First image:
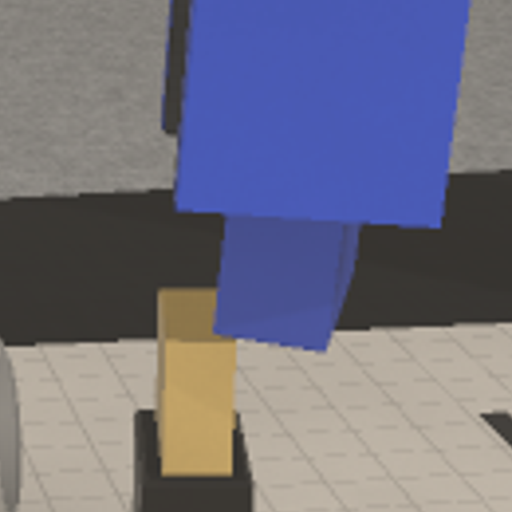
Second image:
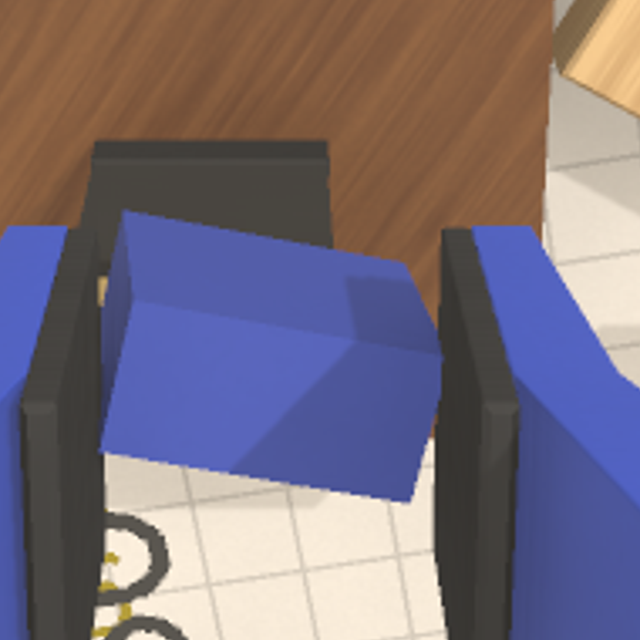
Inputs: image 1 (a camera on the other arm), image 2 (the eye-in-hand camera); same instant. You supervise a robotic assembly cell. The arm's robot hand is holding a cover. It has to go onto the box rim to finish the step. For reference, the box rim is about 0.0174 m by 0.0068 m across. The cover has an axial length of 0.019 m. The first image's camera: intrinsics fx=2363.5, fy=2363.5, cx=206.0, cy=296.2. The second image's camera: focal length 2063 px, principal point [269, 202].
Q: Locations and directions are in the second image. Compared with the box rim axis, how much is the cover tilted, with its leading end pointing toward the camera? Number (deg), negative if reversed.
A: -4

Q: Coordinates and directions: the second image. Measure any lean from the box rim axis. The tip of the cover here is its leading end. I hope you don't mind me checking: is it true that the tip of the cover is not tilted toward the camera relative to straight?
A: Yes

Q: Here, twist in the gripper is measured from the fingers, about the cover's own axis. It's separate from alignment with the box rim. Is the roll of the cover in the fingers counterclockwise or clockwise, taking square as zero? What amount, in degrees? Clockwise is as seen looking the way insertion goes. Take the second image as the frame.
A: 13 degrees clockwise

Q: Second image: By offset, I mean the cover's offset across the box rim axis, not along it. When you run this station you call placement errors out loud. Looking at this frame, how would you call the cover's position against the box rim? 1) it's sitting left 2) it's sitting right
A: 2

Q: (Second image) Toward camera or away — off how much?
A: 9 mm toward the camera.

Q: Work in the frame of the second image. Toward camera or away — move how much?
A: 9 mm away from the camera.

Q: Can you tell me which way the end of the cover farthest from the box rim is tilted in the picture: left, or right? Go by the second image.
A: Right

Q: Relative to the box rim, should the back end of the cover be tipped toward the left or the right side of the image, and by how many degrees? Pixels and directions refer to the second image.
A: Toward the left side, 6 degrees

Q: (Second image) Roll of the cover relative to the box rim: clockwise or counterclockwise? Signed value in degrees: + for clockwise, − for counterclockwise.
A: 13
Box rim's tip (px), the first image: [196, 314]
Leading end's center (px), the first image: [285, 303]
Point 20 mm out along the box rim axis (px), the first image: [201, 119]
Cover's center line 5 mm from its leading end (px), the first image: [291, 256]
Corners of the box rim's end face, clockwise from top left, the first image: [158, 288], [224, 289], [236, 342], [165, 341]
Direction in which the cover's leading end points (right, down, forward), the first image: [-0.10, 0.92, 0.38]
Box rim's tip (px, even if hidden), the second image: [198, 390]
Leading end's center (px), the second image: [248, 303]
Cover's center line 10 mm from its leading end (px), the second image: [261, 352]
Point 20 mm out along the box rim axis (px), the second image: [189, 522]
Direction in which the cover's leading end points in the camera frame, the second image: [-0.10, -0.30, 0.95]
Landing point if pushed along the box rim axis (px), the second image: [248, 289]
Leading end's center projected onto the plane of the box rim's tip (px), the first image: [284, 327]

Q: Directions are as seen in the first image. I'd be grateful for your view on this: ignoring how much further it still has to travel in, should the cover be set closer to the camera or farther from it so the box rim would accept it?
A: farther

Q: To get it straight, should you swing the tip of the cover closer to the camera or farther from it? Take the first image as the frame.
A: closer

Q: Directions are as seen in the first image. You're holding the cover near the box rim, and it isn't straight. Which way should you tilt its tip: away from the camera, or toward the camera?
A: toward

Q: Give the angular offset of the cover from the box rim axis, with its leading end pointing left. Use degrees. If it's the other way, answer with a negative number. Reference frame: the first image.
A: 4

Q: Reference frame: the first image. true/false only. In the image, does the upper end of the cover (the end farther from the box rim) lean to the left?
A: false
